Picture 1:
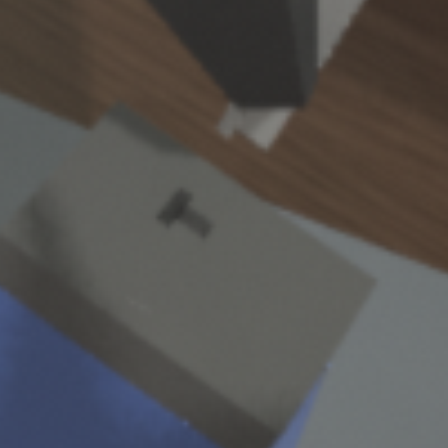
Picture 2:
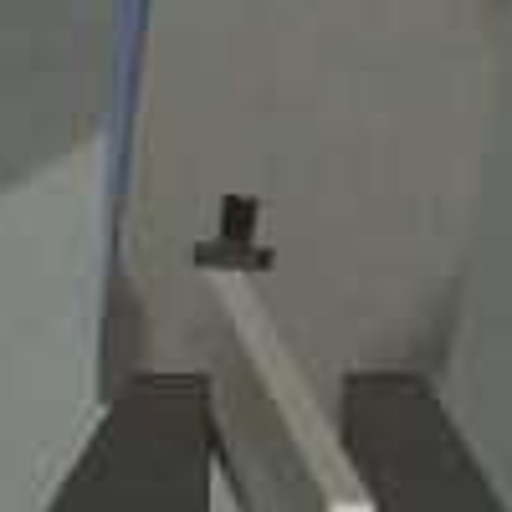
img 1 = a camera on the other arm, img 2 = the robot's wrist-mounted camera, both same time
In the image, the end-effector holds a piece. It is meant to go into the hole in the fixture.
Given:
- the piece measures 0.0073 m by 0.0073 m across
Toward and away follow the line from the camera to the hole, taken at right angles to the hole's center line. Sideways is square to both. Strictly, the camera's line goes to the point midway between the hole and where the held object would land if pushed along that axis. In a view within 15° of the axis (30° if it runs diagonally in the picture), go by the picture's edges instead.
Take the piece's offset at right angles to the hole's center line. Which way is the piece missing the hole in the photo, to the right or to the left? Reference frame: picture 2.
It's missing it to the left.
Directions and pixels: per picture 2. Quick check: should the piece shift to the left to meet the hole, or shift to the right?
It should shift to the right.
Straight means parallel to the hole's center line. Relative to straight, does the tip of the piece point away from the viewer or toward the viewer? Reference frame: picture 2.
toward
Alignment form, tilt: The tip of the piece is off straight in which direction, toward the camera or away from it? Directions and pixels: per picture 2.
The tip is off straight by 3° toward the camera.
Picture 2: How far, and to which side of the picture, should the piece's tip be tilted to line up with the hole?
8° to the right
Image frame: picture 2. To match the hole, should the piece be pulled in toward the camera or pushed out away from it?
Pushed out
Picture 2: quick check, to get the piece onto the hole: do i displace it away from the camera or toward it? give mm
away from the camera, 1.2 mm
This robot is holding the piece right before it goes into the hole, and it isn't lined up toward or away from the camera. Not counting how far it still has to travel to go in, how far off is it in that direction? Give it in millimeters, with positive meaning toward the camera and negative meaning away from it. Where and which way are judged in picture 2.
+1.2 mm
